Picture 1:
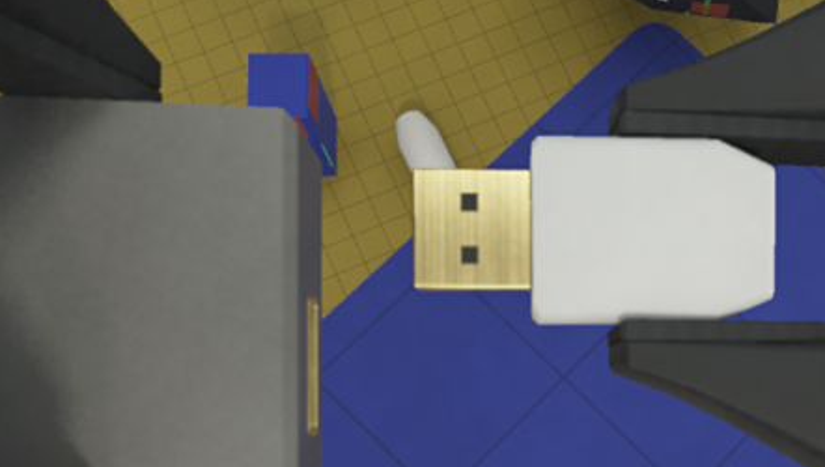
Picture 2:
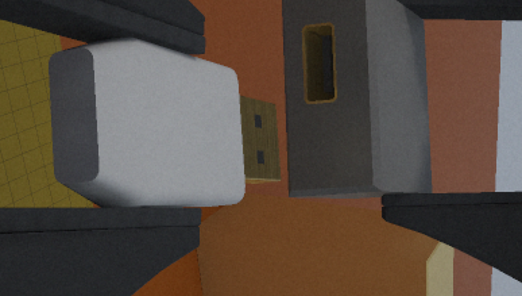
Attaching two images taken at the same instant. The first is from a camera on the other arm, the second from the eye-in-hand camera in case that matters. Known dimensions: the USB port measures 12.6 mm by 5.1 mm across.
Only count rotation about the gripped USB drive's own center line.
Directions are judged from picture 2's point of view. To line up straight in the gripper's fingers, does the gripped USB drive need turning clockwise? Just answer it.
yes
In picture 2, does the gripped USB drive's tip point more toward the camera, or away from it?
away
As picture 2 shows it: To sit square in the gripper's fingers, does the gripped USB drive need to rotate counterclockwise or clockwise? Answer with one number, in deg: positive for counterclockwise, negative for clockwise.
-5
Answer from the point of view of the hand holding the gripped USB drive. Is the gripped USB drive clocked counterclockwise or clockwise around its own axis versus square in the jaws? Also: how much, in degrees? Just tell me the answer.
5 deg counterclockwise
